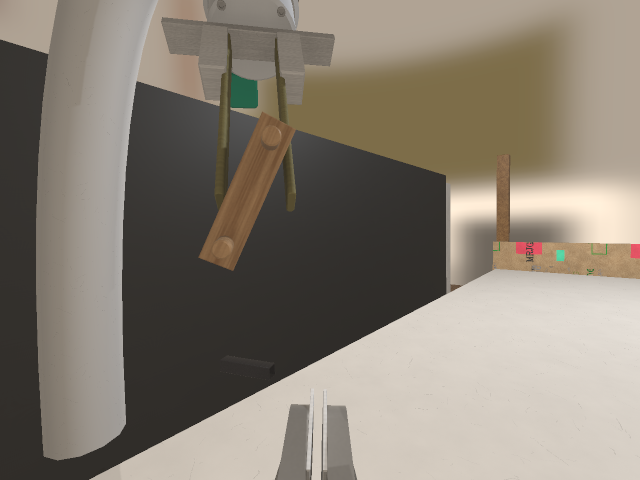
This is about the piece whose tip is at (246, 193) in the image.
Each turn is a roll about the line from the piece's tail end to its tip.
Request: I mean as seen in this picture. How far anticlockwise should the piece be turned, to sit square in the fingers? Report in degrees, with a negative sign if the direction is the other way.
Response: +25

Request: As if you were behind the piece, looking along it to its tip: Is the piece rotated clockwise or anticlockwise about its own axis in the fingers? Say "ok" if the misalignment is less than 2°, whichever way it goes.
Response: Anticlockwise
